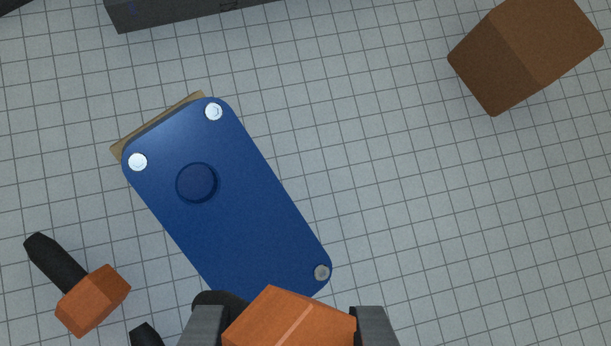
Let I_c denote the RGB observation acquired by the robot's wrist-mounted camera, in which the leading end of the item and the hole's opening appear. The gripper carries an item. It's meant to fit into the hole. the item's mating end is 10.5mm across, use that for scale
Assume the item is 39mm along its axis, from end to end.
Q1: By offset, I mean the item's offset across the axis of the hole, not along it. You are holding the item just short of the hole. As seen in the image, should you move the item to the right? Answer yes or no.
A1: Yes
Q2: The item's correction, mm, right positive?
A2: 4.8 mm
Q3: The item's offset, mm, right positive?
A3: -4.8 mm
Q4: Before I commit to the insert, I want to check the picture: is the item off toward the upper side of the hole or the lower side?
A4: It's off toward the lower side in the picture.
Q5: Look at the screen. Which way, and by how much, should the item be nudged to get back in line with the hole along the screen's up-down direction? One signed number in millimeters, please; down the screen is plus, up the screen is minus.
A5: -23.3 mm
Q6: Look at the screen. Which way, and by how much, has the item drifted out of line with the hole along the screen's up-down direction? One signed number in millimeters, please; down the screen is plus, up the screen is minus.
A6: +23.3 mm
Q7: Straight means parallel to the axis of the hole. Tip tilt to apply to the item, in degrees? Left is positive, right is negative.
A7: -20°
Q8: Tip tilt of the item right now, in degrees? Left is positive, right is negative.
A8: +20°
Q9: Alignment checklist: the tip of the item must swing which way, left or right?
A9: right
